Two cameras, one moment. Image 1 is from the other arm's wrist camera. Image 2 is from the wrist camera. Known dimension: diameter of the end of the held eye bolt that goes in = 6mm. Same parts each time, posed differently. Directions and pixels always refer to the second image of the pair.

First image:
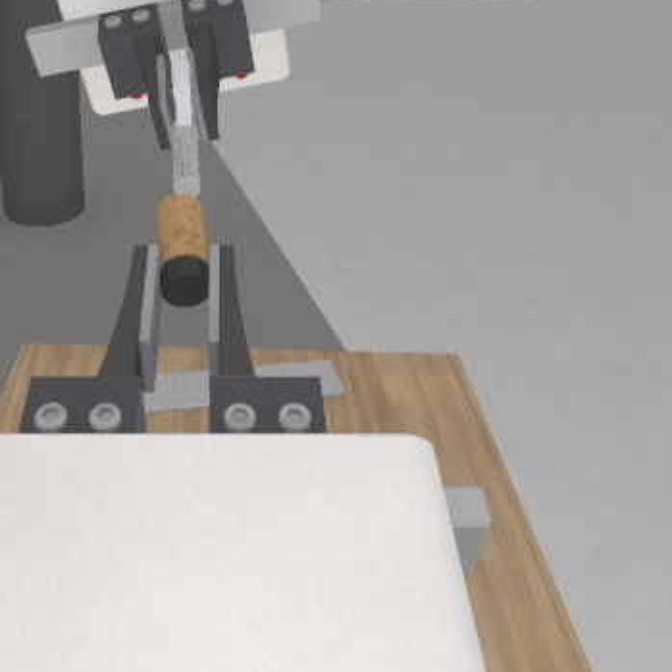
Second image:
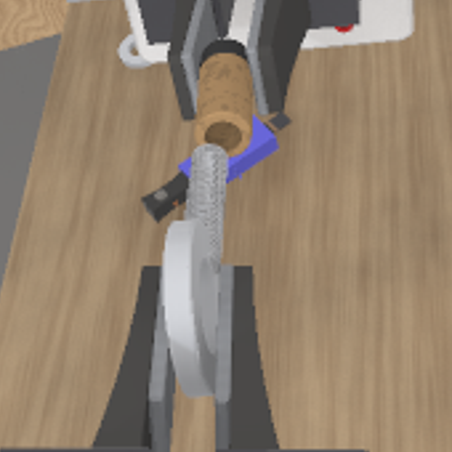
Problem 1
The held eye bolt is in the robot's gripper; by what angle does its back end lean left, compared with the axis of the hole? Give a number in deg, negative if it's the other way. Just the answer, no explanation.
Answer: 1
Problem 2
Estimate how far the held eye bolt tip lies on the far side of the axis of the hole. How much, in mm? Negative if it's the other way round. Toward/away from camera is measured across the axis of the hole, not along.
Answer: -0.1
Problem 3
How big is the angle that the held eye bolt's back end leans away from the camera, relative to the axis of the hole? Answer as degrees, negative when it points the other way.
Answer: 2
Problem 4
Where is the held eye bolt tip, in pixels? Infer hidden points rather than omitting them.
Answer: x=209, y=157
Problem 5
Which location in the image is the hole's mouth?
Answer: x=223, y=136
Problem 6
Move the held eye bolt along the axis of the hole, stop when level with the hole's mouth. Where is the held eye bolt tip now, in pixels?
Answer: x=211, y=135

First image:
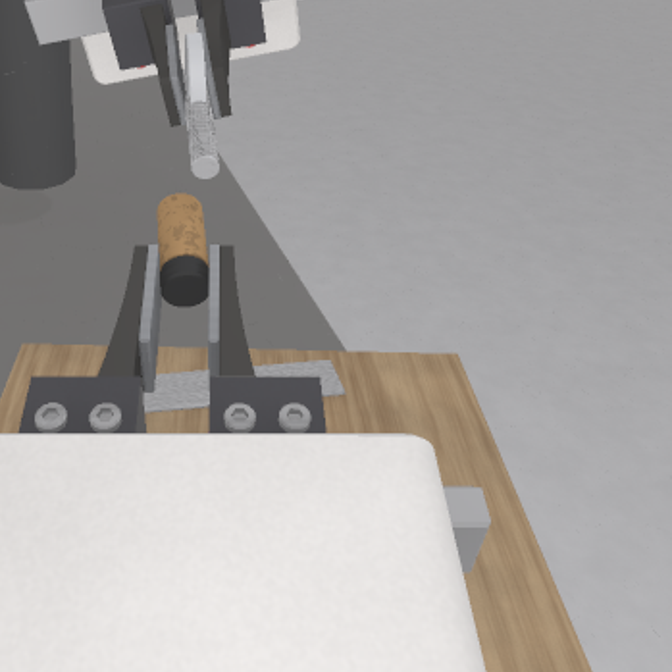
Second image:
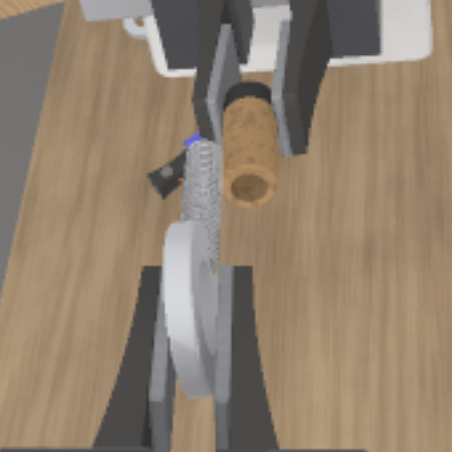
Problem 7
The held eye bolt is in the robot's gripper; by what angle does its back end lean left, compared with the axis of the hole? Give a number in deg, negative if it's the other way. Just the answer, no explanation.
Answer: 0
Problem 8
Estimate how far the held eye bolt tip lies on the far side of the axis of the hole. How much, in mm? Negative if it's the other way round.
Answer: -8.2
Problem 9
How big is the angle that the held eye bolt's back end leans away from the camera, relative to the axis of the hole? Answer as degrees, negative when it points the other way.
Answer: 0
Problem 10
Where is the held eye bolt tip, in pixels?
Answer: x=204, y=153
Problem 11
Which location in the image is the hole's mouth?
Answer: x=249, y=188
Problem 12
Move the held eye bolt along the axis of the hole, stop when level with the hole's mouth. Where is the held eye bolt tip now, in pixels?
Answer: x=204, y=148

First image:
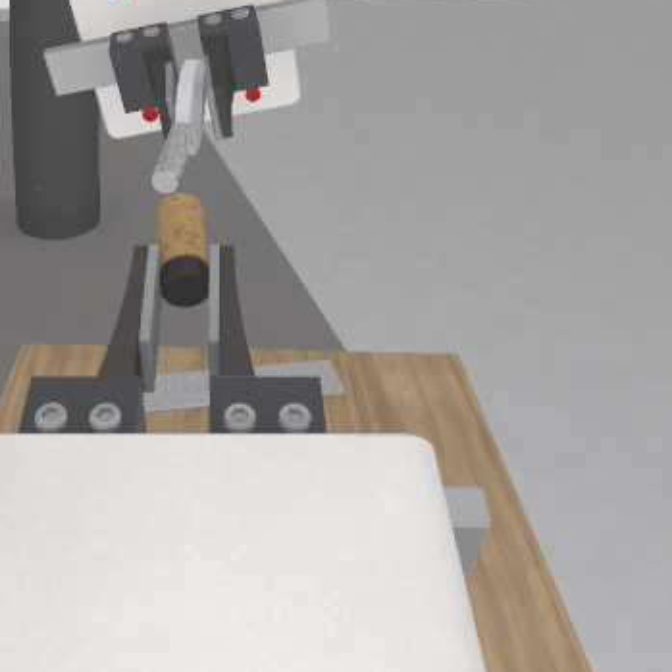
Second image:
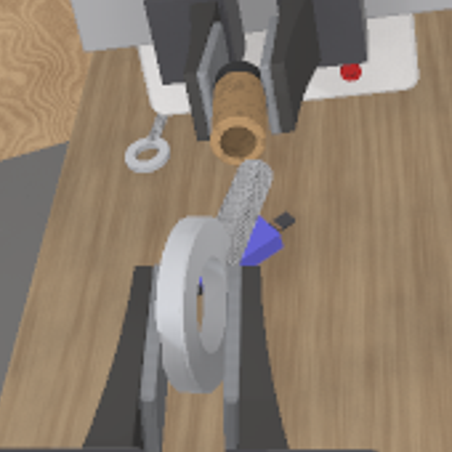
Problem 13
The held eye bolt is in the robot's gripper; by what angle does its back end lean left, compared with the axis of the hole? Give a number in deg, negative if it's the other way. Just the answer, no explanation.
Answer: 13
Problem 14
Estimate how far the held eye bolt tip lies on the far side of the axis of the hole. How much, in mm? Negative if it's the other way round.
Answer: 0.1
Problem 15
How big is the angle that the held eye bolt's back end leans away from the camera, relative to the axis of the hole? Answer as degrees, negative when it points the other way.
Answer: 4
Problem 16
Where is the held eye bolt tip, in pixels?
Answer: x=255, y=173
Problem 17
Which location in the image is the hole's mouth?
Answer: x=238, y=142
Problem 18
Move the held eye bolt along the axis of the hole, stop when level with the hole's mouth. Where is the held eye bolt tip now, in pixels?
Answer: x=255, y=143
